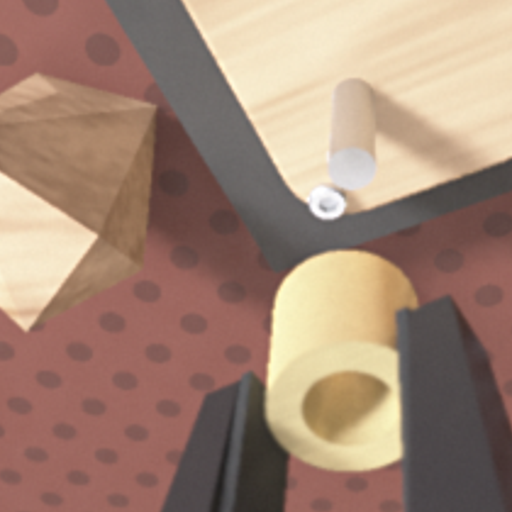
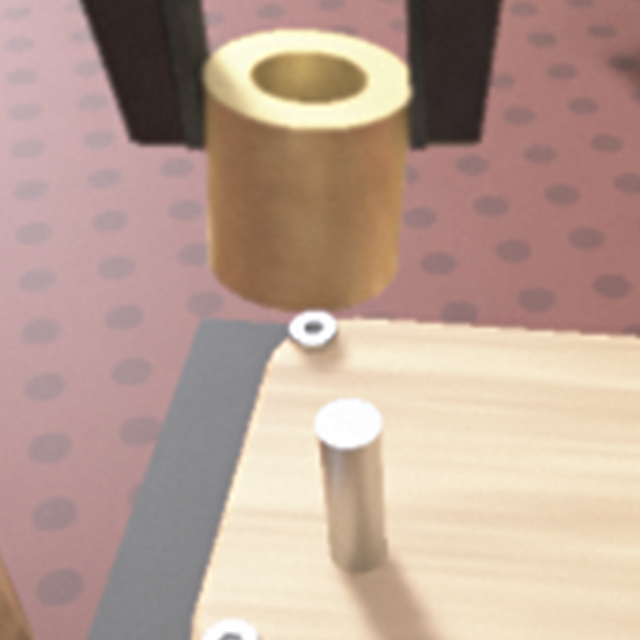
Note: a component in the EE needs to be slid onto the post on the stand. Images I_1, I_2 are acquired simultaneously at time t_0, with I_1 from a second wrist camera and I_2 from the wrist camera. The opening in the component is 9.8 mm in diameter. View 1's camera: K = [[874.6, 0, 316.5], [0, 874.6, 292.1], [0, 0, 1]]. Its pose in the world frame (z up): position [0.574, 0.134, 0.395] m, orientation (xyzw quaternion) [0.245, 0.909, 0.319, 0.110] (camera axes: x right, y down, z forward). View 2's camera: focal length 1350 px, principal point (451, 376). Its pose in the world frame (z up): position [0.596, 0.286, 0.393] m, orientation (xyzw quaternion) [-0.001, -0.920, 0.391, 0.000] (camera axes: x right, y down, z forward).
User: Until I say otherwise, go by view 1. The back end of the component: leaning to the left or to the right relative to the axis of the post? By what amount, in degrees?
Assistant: 2° right
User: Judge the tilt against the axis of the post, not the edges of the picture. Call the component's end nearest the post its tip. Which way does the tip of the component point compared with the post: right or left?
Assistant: Left
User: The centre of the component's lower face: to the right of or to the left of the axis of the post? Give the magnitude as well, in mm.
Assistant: 0.3 mm left
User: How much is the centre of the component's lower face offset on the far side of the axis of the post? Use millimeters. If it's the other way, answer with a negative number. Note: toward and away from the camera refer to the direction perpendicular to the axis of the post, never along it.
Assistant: 4.5
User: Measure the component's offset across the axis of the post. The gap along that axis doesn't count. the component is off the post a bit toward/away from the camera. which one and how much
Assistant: away, 4.5 mm
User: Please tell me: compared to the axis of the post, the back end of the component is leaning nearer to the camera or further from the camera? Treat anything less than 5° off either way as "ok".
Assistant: nearer
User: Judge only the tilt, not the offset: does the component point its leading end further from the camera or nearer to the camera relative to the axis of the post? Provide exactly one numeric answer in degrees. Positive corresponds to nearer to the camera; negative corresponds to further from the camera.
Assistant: -7
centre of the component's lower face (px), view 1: (346, 311)
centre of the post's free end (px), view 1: (351, 169)
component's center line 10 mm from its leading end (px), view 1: (348, 362)
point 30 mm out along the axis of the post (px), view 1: (348, 311)
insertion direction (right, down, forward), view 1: [0.04, -0.63, 0.77]
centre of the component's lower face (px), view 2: (303, 259)
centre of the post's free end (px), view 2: (348, 422)
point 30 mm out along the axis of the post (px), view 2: (330, 188)
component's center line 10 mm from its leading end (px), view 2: (306, 162)
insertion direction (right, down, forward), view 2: [0.00, 0.72, 0.69]
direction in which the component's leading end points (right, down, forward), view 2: [-0.09, 0.78, 0.62]
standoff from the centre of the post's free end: 24.8 mm
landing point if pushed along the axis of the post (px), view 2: (322, 448)
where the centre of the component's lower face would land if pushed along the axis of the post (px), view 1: (349, 196)
